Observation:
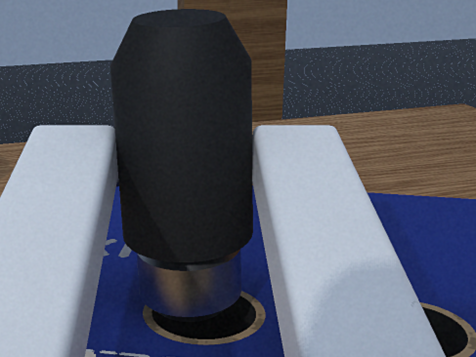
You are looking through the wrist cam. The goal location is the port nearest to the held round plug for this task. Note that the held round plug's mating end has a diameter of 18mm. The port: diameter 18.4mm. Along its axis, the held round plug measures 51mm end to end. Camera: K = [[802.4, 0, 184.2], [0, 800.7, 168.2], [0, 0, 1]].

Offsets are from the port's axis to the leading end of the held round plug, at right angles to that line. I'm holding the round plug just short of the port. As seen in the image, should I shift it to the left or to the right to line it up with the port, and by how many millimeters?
To the right, 2.3 mm

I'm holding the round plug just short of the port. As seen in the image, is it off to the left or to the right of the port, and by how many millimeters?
To the left, 2.3 mm

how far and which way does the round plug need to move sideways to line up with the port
2.3 mm right

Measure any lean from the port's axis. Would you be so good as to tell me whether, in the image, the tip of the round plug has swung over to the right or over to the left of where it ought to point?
It has swung 3° over to the right.

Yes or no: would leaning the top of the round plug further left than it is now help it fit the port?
no

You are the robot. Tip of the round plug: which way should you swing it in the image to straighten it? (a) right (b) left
b

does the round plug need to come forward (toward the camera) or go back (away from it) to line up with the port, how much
forward, 0.8 mm

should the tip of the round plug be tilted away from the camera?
no

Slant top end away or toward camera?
away
